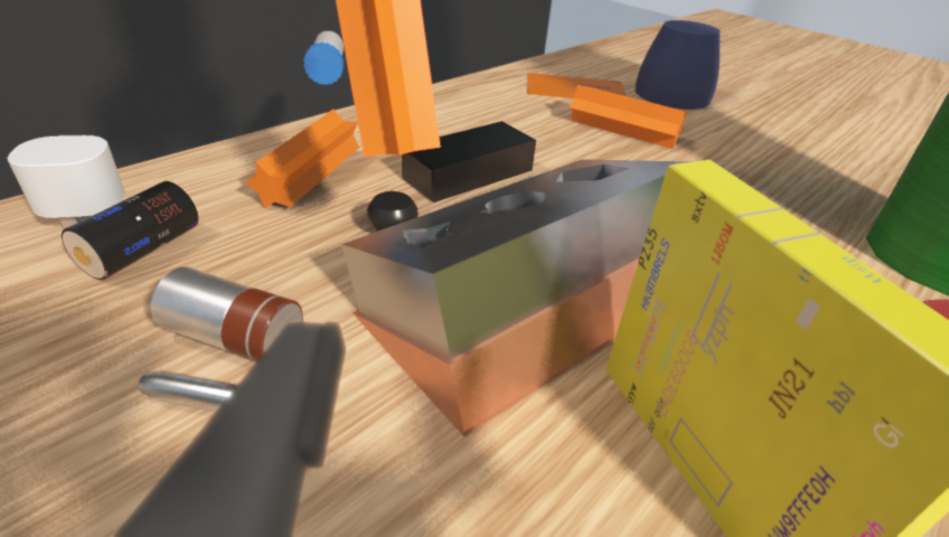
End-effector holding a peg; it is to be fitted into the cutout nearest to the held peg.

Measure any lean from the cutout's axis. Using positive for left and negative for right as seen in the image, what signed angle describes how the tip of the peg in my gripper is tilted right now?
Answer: 3°

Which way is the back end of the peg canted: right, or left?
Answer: It's canted right.

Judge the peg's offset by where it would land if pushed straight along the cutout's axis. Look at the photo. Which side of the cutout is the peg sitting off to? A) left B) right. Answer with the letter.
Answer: A

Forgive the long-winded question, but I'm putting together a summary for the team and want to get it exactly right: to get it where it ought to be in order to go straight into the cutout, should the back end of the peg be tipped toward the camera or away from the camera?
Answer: Toward

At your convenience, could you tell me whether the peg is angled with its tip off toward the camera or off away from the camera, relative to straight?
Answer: Toward

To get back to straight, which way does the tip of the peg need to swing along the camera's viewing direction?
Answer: Away from the camera
